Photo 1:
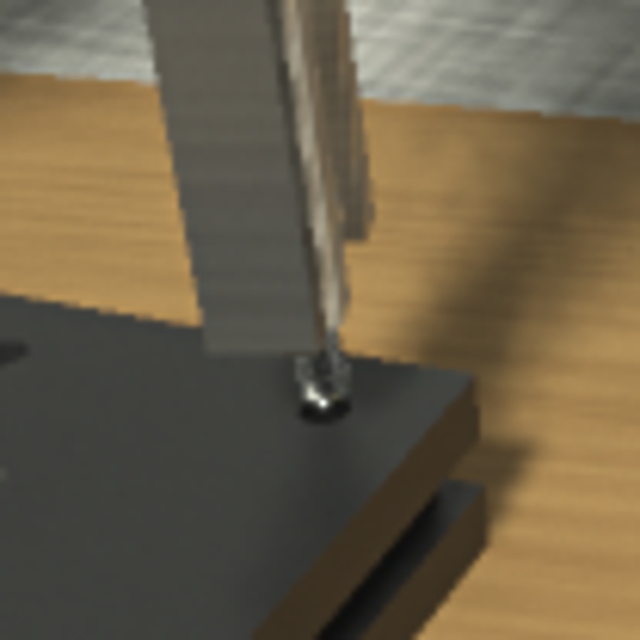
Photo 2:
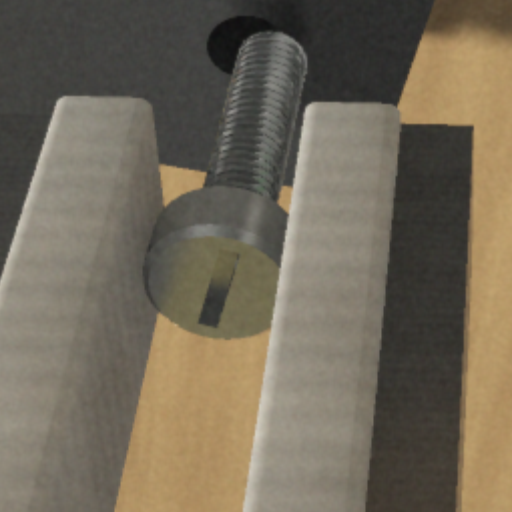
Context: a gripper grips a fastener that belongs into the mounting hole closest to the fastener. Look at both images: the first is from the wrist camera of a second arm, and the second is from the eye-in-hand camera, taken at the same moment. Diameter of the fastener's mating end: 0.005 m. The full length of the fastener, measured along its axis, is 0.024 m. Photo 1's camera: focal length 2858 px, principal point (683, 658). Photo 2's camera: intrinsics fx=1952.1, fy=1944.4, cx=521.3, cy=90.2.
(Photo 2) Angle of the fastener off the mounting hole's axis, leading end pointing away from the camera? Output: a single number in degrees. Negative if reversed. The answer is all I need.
1
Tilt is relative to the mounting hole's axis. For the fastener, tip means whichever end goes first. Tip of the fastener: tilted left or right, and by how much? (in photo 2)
Right by 7°
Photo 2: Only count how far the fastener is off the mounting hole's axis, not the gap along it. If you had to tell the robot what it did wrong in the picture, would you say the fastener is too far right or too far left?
I'd say it's too far right.
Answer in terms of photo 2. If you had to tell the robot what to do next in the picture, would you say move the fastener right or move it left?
I'd say move it left.
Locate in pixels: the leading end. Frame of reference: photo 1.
(326, 389)
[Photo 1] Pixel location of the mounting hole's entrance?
(324, 410)
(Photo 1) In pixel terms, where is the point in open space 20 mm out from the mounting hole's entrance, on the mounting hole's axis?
(304, 240)
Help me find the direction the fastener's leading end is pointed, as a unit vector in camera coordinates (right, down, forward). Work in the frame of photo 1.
[0.06, 0.73, 0.68]
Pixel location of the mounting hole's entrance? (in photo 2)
(246, 47)
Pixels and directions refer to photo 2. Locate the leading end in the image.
(273, 57)
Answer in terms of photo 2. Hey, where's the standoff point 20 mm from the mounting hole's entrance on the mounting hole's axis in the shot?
(241, 235)
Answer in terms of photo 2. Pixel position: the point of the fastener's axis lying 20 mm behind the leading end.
(229, 244)
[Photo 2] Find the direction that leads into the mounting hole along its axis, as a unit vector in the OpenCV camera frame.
[-0.09, -0.62, 0.78]
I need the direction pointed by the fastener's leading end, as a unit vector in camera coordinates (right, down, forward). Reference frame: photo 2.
[0.03, -0.60, 0.80]
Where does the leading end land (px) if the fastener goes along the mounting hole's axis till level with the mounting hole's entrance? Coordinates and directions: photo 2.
(273, 45)
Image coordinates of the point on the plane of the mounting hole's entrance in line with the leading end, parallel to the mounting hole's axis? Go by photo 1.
(327, 401)
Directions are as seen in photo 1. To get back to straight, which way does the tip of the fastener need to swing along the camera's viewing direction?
Toward the camera
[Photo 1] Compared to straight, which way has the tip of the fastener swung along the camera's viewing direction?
Away from the camera
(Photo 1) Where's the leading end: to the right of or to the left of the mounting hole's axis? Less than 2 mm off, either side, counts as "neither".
neither
